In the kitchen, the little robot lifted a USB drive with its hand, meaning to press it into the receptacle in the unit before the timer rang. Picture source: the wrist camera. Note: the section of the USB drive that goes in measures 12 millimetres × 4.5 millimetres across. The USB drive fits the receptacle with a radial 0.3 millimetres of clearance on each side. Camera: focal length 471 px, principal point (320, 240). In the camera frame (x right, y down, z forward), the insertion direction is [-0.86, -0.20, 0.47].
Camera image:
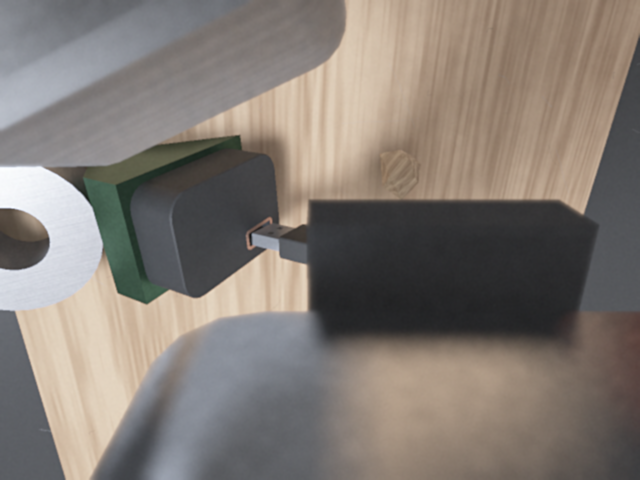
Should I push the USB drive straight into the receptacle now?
No. Roll the USB drive 6.2 deg counterclockwise, as seen from its tail end. Then guide it straight in.

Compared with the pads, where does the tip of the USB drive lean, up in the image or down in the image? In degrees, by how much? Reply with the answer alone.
0.0 deg

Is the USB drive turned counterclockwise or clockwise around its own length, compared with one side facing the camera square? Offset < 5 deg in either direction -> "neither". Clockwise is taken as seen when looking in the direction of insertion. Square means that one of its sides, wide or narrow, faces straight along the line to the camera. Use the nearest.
counterclockwise
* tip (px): (262, 233)
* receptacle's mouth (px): (260, 233)
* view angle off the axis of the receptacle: 54.9 deg
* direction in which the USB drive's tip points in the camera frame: [-0.86, -0.19, 0.47]
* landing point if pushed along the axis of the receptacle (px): (260, 233)
